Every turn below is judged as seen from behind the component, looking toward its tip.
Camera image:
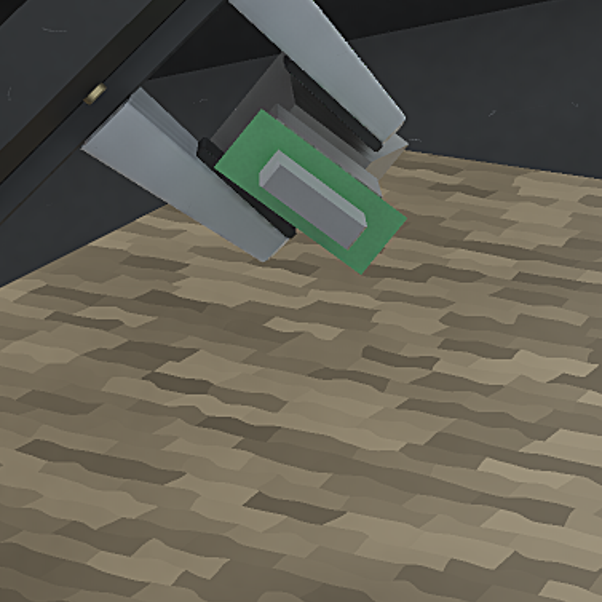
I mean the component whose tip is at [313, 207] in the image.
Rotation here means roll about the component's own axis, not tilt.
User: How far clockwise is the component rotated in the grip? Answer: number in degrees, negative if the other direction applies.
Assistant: 6
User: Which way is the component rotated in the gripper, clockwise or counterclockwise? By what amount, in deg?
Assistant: Clockwise, 6 deg
